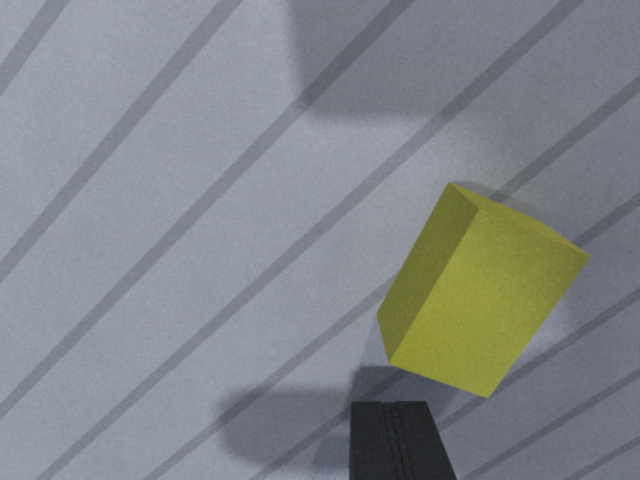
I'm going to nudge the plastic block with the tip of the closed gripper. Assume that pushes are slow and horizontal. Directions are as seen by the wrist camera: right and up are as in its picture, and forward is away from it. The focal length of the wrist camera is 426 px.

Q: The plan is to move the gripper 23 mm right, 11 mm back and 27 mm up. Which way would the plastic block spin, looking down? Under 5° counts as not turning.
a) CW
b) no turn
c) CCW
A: c

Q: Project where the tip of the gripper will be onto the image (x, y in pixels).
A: (489, 344)
